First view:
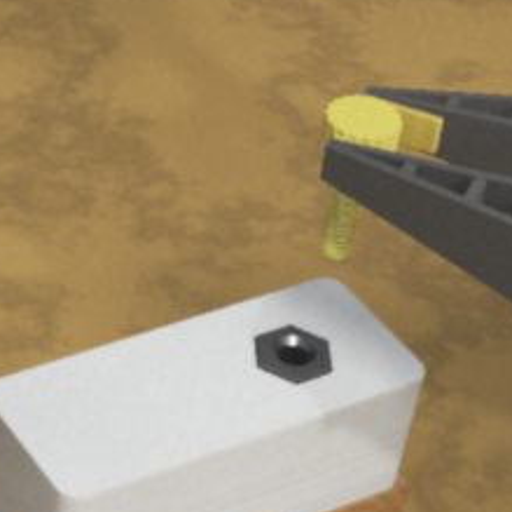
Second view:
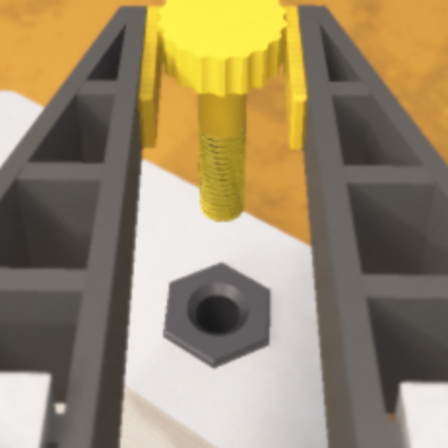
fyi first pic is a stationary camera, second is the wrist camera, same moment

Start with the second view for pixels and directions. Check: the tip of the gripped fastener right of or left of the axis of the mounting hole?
Right

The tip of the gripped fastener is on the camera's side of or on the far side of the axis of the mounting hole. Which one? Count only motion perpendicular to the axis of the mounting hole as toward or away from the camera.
Camera's side

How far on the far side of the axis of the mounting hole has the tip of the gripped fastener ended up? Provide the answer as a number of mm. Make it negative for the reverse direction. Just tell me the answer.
-4

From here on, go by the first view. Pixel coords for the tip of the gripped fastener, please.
(334, 250)

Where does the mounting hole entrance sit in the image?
(293, 350)

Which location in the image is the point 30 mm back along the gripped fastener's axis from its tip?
(362, 122)

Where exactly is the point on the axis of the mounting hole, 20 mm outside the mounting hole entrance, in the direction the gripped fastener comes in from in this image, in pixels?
(310, 274)

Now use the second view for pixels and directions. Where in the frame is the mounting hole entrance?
(217, 308)

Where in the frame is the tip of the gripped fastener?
(222, 206)

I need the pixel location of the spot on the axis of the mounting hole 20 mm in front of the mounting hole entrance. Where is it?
(217, 220)

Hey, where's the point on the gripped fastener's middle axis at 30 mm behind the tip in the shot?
(222, 25)

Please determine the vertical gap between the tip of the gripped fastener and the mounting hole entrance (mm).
27 mm

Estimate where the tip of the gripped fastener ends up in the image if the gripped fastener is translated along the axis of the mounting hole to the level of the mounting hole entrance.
(222, 329)

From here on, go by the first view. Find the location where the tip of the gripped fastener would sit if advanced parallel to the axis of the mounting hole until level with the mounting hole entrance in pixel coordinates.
(311, 354)

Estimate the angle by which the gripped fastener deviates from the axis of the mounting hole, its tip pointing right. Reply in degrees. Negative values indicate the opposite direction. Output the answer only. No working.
0

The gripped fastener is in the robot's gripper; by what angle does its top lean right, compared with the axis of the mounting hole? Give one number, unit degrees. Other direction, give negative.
0
